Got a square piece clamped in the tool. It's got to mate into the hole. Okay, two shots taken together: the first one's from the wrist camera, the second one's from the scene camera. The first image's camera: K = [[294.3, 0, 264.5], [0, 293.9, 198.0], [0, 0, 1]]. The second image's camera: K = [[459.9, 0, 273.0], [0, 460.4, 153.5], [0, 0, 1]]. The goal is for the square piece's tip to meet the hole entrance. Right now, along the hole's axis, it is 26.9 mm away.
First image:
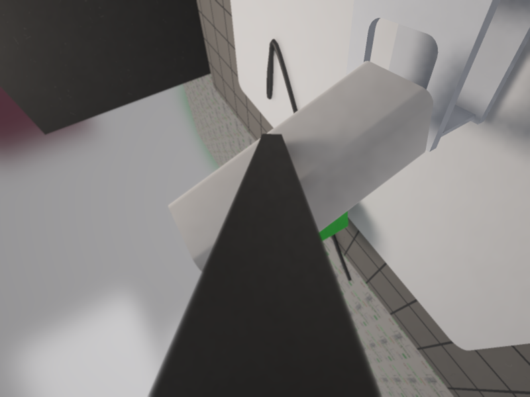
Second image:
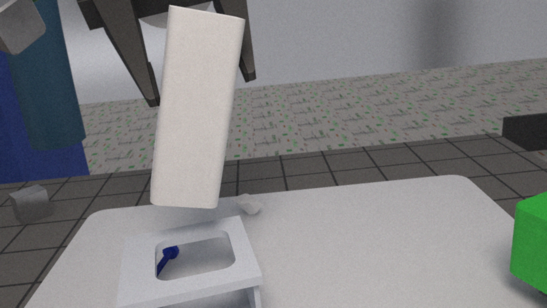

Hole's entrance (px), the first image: (393, 70)
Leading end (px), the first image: (393, 109)
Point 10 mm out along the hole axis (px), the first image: (379, 76)
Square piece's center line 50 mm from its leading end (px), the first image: (308, 172)
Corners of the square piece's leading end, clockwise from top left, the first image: (361, 57), (435, 93), (424, 157), (366, 119)
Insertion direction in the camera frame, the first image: [0.86, -0.44, 0.25]
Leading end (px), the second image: (183, 193)
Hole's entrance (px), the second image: (193, 253)
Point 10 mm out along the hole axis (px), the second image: (191, 238)
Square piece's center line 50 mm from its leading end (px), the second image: (193, 115)
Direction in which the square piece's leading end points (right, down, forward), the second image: [-0.17, 0.94, 0.29]
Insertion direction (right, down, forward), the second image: [0.09, 0.93, 0.35]
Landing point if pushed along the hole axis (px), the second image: (189, 231)
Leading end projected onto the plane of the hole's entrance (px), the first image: (435, 88)
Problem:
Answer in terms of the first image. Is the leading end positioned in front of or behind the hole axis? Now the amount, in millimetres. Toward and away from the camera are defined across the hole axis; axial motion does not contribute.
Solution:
In front, 20 mm
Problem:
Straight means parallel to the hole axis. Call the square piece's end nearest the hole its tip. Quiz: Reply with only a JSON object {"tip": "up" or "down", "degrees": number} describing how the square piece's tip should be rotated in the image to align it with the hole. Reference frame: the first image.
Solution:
{"tip": "down", "degrees": 11}
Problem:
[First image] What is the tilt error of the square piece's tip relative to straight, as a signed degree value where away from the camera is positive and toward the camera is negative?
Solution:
-11°
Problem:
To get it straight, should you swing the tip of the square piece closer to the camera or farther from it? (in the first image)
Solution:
farther
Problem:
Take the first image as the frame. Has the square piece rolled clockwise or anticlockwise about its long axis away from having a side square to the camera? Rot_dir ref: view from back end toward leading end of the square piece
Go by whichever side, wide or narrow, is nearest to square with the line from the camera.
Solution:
Anticlockwise
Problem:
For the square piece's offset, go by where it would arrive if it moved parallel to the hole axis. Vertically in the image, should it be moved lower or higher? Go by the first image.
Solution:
Higher
